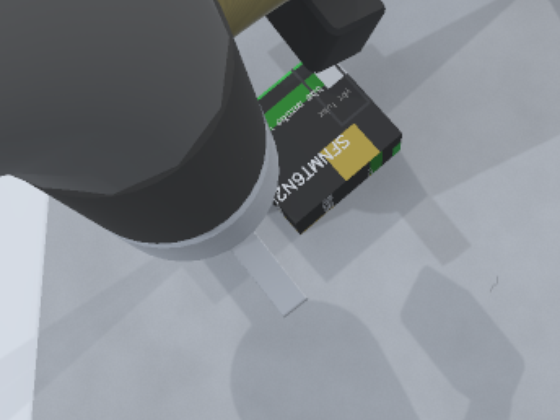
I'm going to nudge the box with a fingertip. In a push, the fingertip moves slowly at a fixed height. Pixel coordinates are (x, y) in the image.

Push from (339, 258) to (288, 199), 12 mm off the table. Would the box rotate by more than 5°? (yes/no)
yes
